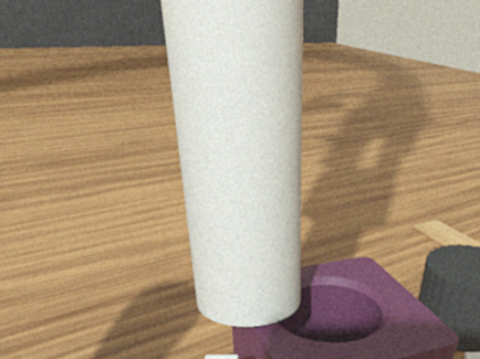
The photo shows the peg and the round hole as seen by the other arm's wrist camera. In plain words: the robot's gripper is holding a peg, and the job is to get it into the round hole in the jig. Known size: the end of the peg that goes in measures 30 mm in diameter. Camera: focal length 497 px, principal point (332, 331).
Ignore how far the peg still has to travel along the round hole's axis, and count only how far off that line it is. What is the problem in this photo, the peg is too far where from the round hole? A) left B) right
A
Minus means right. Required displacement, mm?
-24 mm
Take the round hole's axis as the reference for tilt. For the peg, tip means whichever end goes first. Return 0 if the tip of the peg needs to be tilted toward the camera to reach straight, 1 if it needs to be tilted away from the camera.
1
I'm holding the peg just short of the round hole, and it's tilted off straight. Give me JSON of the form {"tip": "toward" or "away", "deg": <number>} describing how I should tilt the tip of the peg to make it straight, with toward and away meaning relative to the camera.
{"tip": "away", "deg": 3}
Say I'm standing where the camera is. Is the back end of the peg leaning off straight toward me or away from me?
Away
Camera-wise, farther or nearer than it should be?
Farther
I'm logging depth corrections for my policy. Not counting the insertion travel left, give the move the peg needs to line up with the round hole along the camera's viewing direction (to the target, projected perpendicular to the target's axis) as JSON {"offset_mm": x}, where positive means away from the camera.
{"offset_mm": -2}
